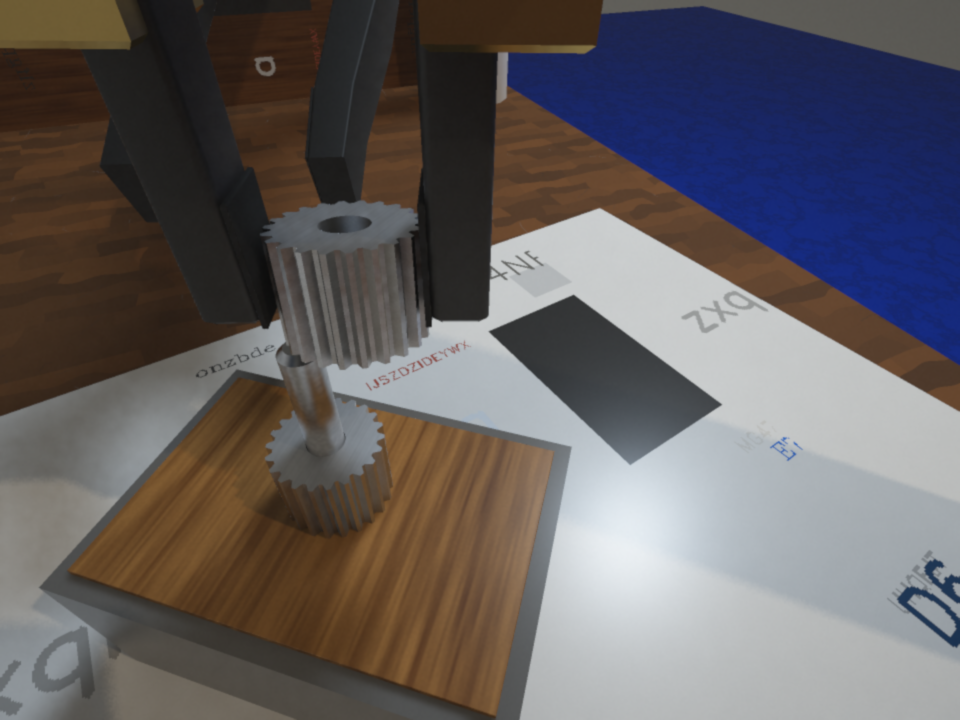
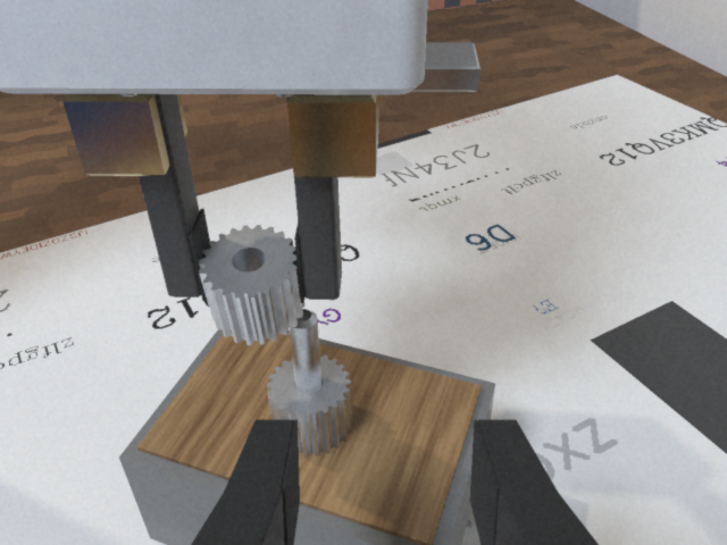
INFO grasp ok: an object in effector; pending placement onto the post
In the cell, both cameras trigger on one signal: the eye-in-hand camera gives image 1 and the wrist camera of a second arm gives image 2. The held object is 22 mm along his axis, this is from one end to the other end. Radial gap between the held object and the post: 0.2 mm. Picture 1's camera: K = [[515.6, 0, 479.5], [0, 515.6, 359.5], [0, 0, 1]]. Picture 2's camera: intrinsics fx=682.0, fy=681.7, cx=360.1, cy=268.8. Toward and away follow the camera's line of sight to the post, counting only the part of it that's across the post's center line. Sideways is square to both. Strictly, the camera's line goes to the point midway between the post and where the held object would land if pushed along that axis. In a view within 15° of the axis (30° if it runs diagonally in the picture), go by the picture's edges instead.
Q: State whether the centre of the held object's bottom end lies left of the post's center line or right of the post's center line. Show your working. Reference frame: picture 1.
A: Leading end at [360, 329], post at [296, 346]
Gap along the axis ≈ 3.5 mm
Pushed straight on, it lands at [362, 342]
Its miss has a component of 64.6 px right
Scale that way ≈ 5.06 px/mm
Offset = 64.6 / 5.06 = 12.8 mm
So: right
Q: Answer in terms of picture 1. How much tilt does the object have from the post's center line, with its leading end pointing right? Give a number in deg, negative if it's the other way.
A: -3
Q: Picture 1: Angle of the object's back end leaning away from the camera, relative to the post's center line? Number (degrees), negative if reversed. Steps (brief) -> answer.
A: If it were straight, the object would be seen about 51° from end-on
It's seen about 61° from end-on
Its back end leans 61 - 51 = 10° farther from the camera, so its leading end points closer to the camera
So: 10
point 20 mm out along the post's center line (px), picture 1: [271, 262]
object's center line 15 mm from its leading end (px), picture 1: [349, 259]
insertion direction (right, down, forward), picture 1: [-0.02, 0.73, 0.68]
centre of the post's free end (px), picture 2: [302, 315]
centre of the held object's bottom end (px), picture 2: [258, 307]
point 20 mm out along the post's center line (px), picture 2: [297, 264]
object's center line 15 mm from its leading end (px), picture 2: [252, 275]
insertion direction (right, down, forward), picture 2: [0.02, 0.78, 0.62]
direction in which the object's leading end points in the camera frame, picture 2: [0.02, 0.67, 0.75]
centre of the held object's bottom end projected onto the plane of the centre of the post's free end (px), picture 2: [260, 315]
